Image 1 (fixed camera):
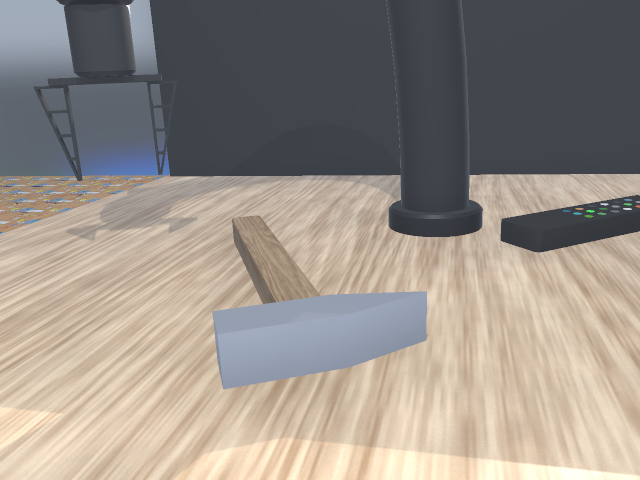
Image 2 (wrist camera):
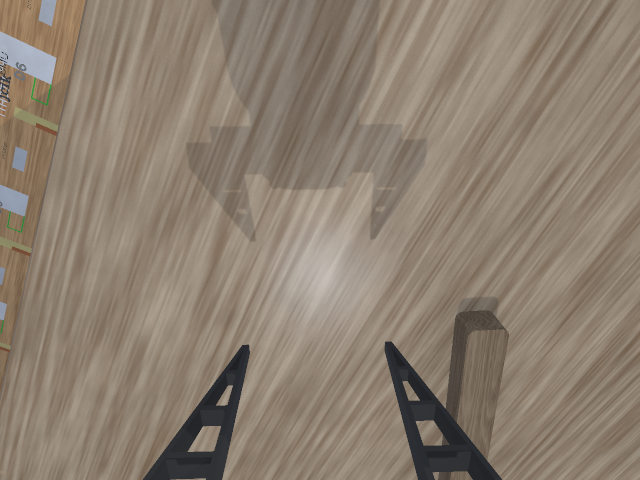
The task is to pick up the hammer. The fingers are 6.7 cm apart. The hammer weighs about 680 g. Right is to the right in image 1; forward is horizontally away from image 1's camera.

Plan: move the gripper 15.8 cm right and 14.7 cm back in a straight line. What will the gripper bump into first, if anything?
Nothing
